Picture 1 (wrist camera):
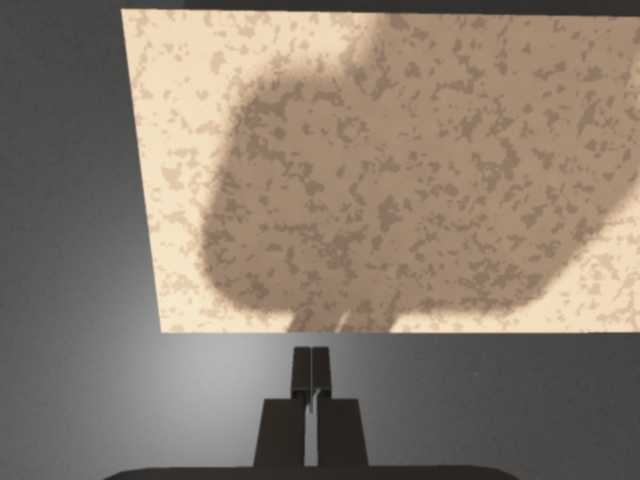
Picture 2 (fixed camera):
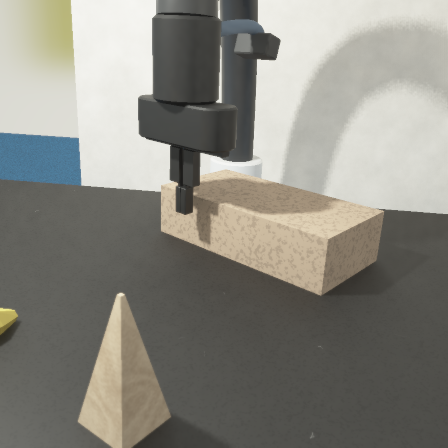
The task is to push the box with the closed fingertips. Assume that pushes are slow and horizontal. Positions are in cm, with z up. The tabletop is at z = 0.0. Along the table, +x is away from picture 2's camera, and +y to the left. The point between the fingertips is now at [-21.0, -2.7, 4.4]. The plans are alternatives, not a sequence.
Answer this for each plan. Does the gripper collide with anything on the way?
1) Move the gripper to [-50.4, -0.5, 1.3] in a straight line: Yes
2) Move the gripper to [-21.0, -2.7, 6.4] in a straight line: No
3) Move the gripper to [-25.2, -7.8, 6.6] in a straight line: No
